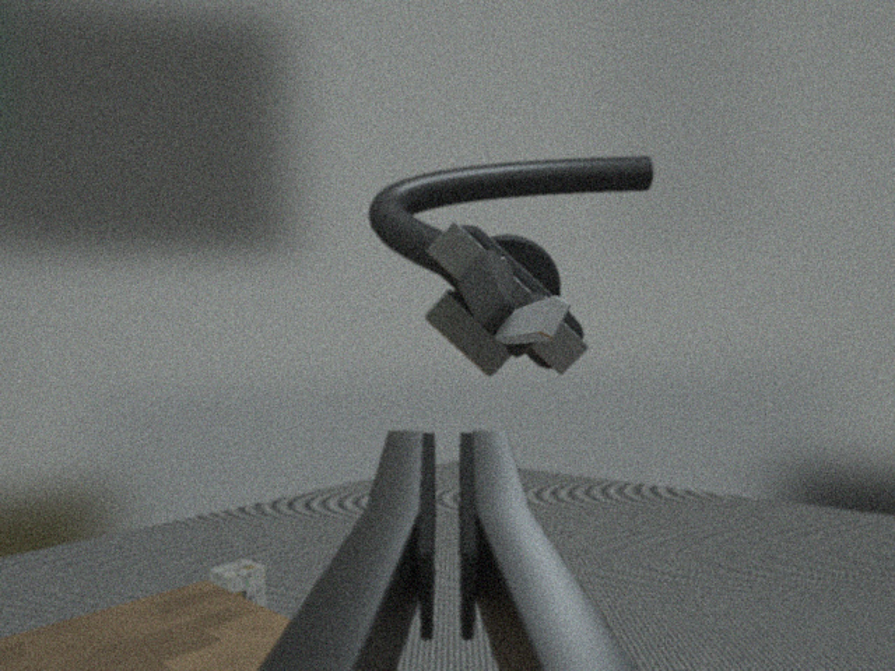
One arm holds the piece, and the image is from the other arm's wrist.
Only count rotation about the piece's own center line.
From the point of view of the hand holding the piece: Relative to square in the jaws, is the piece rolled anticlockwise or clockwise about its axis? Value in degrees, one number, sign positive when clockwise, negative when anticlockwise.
15
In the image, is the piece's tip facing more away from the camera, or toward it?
Toward
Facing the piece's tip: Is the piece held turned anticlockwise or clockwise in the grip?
Anticlockwise
